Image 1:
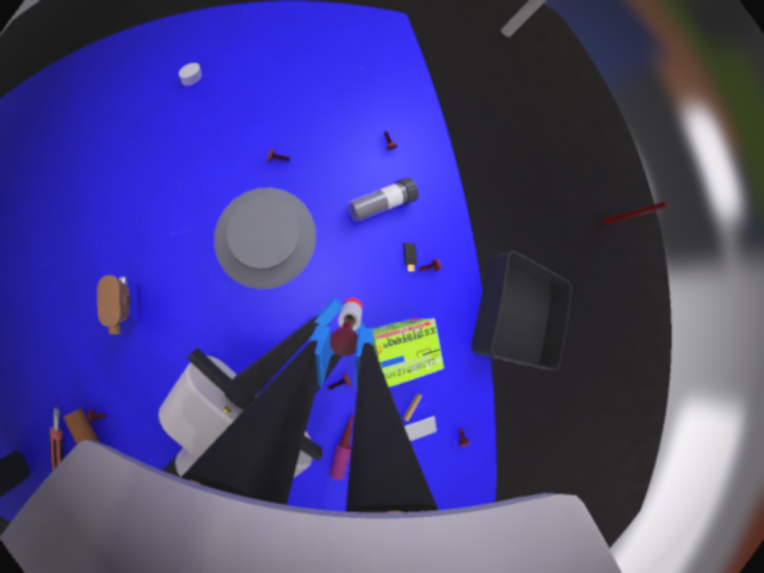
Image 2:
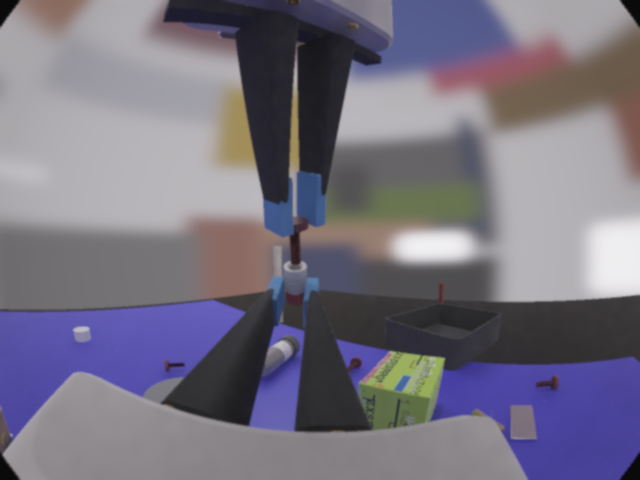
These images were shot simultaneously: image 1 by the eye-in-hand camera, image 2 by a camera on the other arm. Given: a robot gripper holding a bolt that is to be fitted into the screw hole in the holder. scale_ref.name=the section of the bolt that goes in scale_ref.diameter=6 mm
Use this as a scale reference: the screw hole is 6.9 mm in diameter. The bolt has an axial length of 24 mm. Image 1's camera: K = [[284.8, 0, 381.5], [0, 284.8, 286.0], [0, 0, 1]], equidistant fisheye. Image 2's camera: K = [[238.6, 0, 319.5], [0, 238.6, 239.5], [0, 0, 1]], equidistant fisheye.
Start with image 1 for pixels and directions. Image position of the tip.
(348, 325)

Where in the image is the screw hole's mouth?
(349, 321)

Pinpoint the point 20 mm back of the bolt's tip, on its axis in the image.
(344, 339)

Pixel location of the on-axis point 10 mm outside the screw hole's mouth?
(347, 328)

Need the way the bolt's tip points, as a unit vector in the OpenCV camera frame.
[-0.03, -0.23, 0.97]

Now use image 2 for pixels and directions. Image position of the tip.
(295, 262)

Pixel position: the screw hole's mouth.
(295, 266)

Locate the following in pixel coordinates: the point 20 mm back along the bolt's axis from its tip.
(294, 228)

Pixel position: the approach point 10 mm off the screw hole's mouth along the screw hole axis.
(294, 249)

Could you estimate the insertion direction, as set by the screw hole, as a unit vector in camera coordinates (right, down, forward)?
[-0.02, 0.91, 0.40]

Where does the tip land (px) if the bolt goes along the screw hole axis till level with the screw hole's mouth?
(296, 267)

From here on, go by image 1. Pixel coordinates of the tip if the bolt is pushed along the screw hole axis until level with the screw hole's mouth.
(348, 323)

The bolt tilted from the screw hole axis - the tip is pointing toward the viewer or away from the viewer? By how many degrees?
away, 2°

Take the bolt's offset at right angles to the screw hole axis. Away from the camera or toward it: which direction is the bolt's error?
Away from the camera.

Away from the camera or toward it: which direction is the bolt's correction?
Toward the camera.
